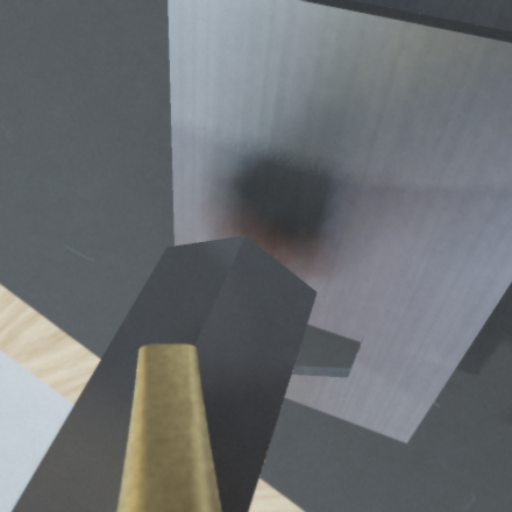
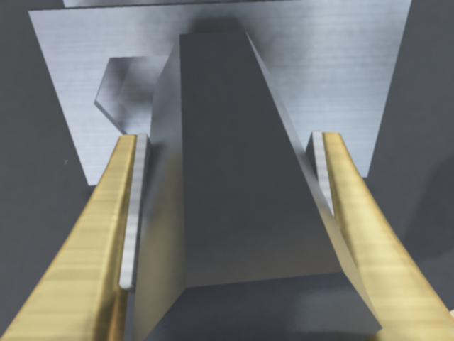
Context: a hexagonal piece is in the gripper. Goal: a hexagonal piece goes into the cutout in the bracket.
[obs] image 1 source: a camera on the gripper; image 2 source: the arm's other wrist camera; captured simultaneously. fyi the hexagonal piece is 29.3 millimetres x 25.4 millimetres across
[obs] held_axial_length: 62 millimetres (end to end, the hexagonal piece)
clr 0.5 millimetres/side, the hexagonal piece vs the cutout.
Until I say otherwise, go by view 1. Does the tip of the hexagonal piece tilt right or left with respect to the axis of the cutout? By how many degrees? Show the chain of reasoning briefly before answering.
Tip at (234, 299)
10 mm back along its center line: (216, 342)
If it were straight, that would be at (212, 345)
The difference has a component of 2.3 px right
At about 6.29 px/mm, that's 2.3 / 6.29 = 0.4 mm
Its tail end leans asin(0.4 / 10) = 2° that way, so its tip points left
Answer: 2° left
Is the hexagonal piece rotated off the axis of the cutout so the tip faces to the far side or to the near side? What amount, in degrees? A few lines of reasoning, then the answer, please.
If it were straight, the hexagonal piece would be seen about 55° from end-on
It's seen about 48° from end-on
Its tail end leans 55 - 48 = 7° to the near side, so its tip points to the far side
Answer: 7° to the far side
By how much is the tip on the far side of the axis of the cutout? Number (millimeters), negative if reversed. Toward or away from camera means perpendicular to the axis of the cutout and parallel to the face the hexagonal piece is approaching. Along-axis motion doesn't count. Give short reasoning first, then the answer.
View 1: tip at (234, 299), cutout at (290, 335)
View 2: tip at (214, 84), cutout at (146, 102)
Let g be the gap along the axis, d the offset away from view 1's camera, and s the offset to the right in view 1
s ≈ -11.9 mm
In view 1 it looks -2.1 mm out along the axis: 0.83 g + 0.56 d + 0.03 s = -2.1
In view 2 it looks 13.5 mm across the axis (right is positive): -0.94 d + 0.33 s = 13.5
Solving: g = 10.4 mm, d = -18.5 mm
Answer: -18.5
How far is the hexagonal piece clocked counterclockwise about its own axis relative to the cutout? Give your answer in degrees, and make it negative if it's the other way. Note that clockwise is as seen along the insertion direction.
-1
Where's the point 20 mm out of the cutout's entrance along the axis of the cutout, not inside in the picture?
(257, 420)
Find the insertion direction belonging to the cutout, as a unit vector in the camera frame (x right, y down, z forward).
[0.41, -0.72, 0.57]
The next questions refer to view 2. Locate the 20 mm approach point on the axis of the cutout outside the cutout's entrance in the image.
(132, 141)
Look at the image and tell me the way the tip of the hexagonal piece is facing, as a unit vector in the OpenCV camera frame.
[-0.11, -0.65, 0.76]
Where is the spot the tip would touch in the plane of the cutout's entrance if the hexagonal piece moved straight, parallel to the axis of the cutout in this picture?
(215, 68)
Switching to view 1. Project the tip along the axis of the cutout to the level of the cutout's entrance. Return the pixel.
(255, 256)
